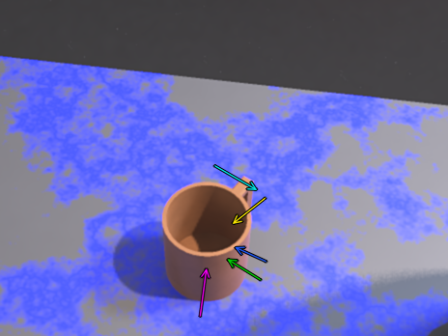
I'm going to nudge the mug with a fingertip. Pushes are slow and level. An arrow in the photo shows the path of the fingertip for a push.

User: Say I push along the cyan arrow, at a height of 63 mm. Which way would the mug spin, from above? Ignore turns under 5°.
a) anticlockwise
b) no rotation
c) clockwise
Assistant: c
